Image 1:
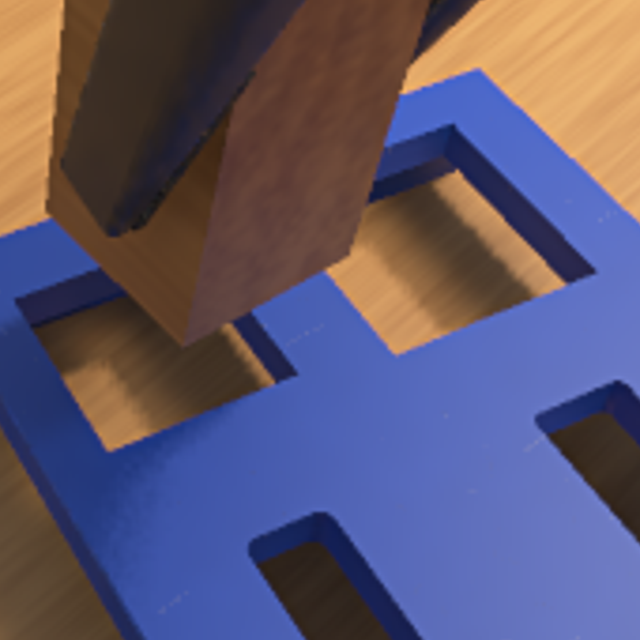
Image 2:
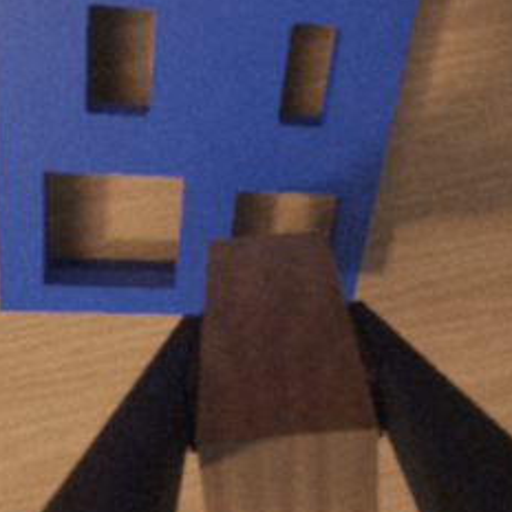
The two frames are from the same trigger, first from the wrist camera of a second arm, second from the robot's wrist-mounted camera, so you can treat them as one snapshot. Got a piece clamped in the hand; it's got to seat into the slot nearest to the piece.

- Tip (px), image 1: [195, 234]
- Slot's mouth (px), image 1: [152, 336]
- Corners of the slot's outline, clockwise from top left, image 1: [12, 299], [192, 233], [299, 374], [108, 451]
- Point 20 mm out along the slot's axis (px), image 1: [161, 240]
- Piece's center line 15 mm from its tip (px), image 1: [212, 152]
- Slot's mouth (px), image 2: [283, 239]
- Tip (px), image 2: [270, 282]
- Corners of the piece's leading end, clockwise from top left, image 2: [207, 238], [326, 229], [329, 324], [217, 333]
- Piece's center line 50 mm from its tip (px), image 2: [288, 468]
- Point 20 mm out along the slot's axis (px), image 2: [295, 287]
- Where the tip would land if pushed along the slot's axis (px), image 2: [262, 241]
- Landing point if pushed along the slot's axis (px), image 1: [185, 318]
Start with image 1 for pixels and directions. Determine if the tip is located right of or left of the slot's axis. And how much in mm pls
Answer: Right, 4.5 mm
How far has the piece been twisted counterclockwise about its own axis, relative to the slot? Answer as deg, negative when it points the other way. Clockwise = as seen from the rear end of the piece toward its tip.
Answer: 10.3
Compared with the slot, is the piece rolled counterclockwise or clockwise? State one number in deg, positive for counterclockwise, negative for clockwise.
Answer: 10.3
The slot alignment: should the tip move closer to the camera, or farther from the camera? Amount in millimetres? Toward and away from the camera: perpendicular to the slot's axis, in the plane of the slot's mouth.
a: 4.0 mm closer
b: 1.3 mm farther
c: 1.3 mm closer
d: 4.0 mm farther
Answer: a
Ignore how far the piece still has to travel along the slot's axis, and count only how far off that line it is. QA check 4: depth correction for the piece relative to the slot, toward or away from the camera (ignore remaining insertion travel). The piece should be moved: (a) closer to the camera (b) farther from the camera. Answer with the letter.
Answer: a
